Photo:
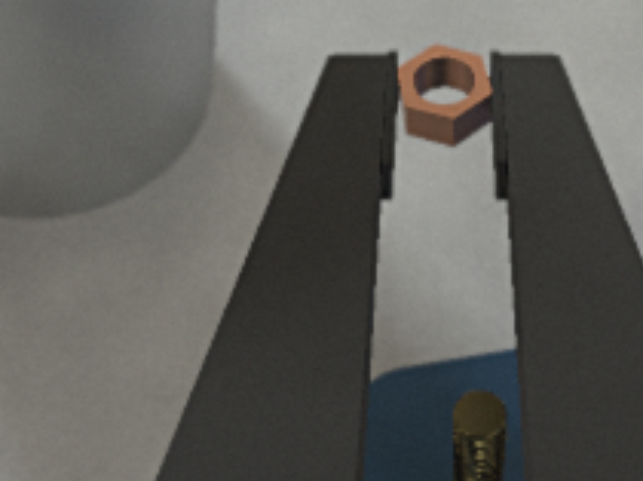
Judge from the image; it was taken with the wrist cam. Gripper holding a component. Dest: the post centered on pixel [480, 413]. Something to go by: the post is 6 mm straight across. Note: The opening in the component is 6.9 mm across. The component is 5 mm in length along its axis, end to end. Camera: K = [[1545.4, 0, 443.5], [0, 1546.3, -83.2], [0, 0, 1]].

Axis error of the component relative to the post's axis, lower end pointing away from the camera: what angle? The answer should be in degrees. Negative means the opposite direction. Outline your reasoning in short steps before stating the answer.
Lower end at (444, 111)
10 mm back along its center line: (443, 49)
If it were straight, that would be at (444, 51)
The difference has a component of 1.4 px further from the camera
At about 7.01 px/mm, that's 1.4 / 7.01 = 0.2 mm
Its top leans asin(0.2 / 10) = 1° that way, so its lower end points nearer to the camera
Answer: -1
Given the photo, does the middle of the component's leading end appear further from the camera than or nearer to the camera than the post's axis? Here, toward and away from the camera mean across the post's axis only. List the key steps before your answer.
Lower end at (444, 111), post at (480, 413)
Gap along the axis ≈ 20.3 mm
Pushed straight on, it lands at (444, 219)
Its miss has a component of 192.8 px further from the camera
Scale that way ≈ 7.62 px/mm
Offset = 192.8 / 7.62 = 25.3 mm
Answer: further
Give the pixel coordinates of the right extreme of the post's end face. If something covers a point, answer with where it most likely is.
(507, 413)
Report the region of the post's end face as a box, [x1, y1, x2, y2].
[453, 389, 506, 437]
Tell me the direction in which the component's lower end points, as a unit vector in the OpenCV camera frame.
[0.01, 0.74, 0.67]
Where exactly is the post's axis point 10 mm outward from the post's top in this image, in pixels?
(481, 364)
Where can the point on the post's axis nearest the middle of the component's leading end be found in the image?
(483, 309)
